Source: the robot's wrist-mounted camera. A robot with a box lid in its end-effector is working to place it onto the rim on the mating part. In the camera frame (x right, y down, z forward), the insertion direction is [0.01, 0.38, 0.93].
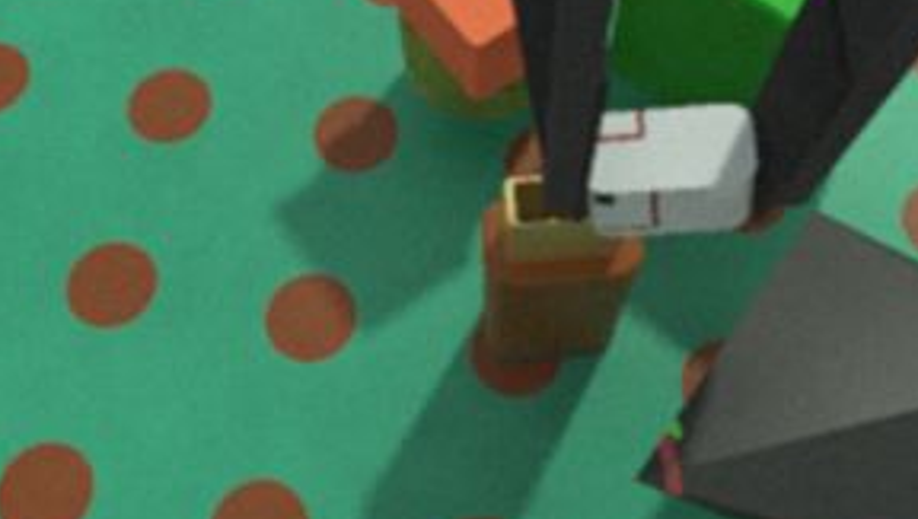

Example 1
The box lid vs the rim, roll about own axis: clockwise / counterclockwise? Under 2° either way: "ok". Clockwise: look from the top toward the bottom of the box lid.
Clockwise

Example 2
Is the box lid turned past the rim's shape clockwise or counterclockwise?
clockwise

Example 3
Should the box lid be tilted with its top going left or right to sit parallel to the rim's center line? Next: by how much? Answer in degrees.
8.5° right

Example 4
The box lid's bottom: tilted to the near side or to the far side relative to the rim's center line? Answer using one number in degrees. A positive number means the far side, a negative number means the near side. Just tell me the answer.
2.9

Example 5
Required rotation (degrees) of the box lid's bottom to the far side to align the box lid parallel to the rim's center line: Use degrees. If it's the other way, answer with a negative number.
-2.9

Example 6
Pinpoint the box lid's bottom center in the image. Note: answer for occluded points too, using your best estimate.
[667, 196]

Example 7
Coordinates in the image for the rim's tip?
[568, 197]

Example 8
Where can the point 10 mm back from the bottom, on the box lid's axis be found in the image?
[667, 166]

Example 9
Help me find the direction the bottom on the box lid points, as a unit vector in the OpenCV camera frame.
[0.17, 0.37, 0.91]

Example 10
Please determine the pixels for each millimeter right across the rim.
7.2

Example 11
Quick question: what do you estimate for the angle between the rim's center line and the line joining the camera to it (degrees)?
23.6

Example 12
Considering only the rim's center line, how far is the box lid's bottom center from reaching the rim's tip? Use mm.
1.8 mm

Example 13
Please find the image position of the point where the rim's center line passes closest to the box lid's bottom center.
[569, 192]

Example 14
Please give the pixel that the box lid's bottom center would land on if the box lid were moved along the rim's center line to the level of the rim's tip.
[665, 201]

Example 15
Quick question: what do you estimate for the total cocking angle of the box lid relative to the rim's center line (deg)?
9.0
